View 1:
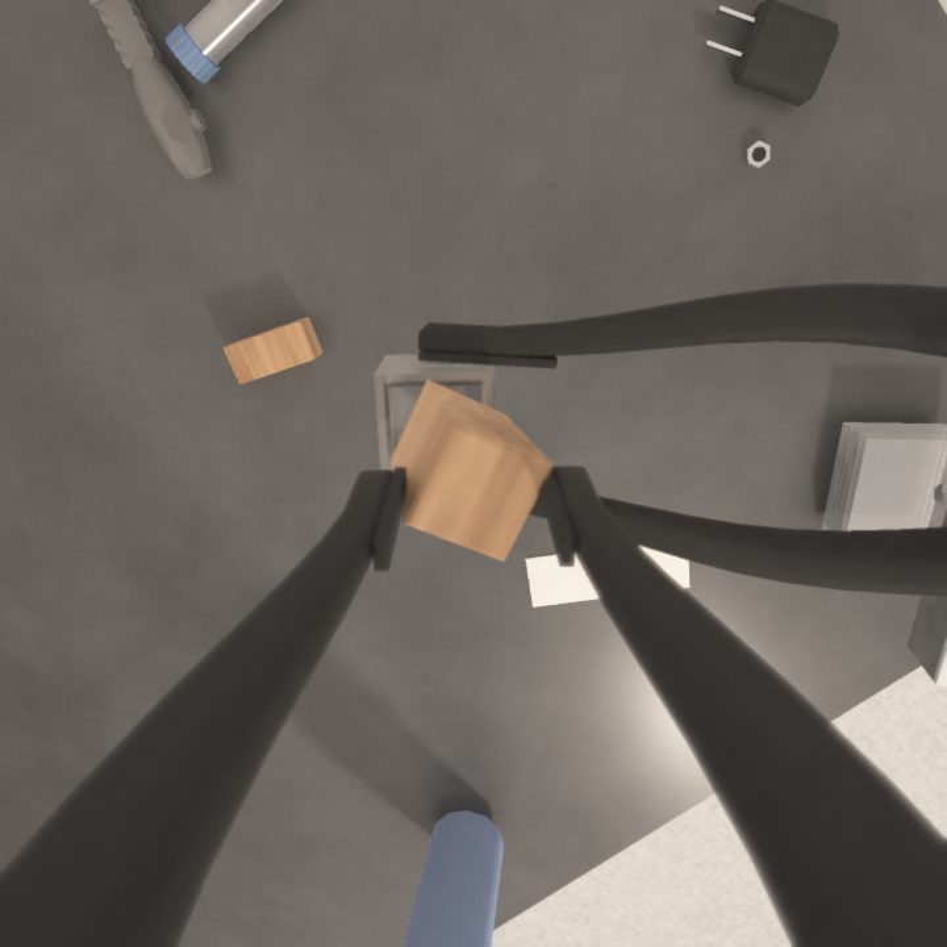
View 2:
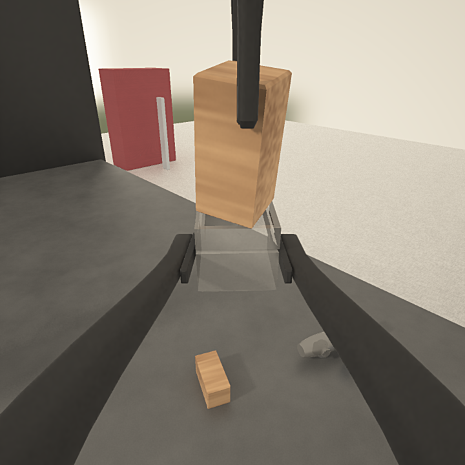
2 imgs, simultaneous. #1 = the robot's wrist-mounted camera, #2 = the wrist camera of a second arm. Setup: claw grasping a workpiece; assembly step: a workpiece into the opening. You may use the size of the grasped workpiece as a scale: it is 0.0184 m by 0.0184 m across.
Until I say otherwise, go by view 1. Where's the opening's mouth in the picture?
(436, 431)
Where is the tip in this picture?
(448, 435)
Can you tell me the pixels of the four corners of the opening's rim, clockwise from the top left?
(387, 387), (482, 385), (483, 474), (393, 476)
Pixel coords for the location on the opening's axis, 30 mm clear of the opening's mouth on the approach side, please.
(429, 480)
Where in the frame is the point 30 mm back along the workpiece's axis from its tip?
(470, 477)
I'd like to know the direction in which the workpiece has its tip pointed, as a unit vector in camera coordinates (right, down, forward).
[-0.17, -0.30, 0.94]
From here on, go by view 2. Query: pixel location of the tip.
(236, 206)
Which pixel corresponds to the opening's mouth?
(236, 210)
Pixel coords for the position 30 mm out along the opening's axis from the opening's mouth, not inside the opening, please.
(236, 113)
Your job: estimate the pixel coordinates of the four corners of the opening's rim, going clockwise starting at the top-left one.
(206, 198), (263, 197), (270, 223), (204, 224)
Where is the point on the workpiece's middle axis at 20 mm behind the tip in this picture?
(240, 146)
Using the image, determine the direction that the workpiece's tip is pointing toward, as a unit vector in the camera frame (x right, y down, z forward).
[-0.06, 0.78, 0.62]
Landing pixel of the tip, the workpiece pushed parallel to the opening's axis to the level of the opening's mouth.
(236, 213)
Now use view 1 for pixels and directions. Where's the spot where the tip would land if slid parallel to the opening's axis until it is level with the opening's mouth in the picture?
(448, 432)
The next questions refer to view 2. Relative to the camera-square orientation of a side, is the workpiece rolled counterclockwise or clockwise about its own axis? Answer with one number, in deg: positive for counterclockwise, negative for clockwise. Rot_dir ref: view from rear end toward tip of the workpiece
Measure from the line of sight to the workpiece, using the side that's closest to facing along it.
-23
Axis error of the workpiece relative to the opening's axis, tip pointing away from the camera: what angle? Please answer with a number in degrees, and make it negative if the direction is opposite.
+9
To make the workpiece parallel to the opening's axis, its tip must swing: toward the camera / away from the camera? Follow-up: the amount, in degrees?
toward, 9°
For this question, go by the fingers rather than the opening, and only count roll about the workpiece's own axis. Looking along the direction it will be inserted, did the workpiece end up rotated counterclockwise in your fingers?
No
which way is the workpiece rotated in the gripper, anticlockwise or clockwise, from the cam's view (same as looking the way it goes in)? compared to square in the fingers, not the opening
clockwise
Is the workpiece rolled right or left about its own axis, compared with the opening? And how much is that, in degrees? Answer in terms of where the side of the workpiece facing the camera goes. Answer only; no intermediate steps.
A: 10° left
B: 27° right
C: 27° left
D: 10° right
C
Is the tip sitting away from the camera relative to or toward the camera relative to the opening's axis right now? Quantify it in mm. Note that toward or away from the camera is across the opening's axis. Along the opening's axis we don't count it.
toward, 2.5 mm
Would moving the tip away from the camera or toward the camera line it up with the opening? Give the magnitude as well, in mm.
away, 2.5 mm
